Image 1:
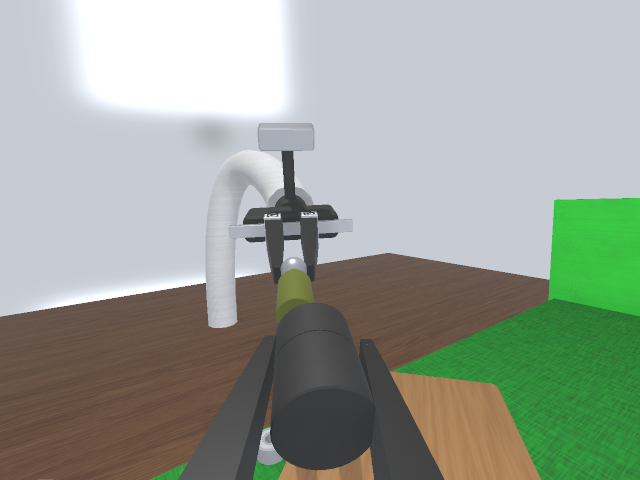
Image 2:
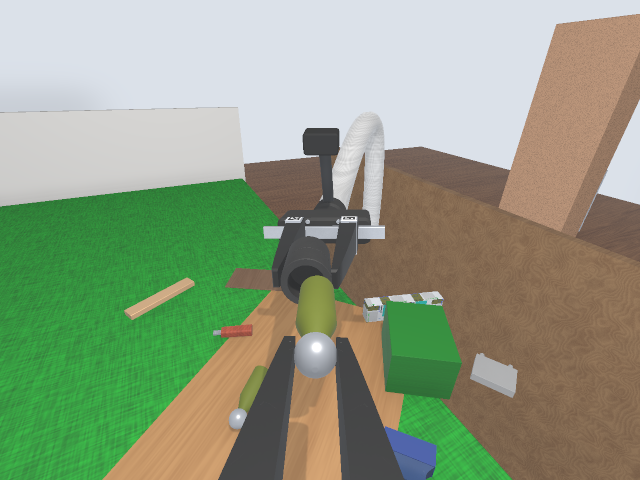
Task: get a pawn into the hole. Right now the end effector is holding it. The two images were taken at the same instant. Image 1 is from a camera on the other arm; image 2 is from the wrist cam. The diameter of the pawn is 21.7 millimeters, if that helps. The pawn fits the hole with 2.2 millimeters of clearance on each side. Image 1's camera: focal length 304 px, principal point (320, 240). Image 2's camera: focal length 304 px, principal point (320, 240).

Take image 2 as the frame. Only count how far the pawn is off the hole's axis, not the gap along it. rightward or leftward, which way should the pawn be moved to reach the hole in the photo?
leftward
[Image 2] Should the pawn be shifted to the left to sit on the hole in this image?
Yes
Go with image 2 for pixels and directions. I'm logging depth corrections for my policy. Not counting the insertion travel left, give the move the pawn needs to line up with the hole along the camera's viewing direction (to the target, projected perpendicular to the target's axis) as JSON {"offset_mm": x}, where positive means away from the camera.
{"offset_mm": 2.1}
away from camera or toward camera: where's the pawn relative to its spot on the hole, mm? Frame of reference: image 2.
toward camera, 2.1 mm
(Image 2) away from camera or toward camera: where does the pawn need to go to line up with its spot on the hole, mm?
away from camera, 2.1 mm
